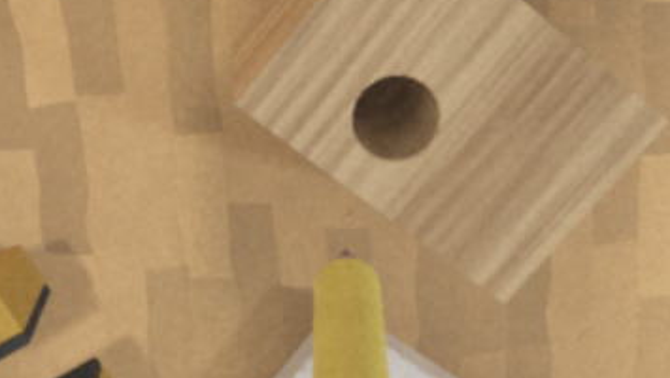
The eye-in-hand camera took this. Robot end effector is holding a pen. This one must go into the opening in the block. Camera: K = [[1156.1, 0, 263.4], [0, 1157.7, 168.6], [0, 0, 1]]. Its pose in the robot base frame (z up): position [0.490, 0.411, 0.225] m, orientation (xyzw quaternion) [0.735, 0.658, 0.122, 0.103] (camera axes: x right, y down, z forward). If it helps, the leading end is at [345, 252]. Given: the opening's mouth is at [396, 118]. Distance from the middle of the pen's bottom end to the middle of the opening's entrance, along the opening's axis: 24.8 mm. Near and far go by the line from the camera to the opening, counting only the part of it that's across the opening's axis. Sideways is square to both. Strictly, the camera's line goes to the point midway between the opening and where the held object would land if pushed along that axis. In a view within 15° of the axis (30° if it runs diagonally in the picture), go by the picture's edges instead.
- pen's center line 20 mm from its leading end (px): [348, 312]
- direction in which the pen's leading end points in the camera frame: [0.05, -0.33, 0.94]
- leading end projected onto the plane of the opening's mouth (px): [329, 196]
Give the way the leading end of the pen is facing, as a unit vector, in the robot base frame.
[-0.01, 0.09, -1.00]
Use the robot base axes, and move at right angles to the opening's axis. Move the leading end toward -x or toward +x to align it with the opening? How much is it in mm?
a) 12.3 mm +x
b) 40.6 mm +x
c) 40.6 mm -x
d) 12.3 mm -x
d
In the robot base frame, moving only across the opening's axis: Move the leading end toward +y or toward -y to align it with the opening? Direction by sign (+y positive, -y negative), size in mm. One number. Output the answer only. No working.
12.2
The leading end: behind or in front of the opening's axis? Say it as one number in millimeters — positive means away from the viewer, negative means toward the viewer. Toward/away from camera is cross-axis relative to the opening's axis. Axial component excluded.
8.3
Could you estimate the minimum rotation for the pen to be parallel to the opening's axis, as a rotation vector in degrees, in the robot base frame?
[-5, -1, 0]
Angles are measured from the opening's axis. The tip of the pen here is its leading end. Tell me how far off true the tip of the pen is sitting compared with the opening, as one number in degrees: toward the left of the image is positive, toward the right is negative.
-5°
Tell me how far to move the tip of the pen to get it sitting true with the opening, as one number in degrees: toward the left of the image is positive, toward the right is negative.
5°
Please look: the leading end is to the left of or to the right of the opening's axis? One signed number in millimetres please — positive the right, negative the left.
-15.2
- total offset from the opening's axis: 17.4 mm
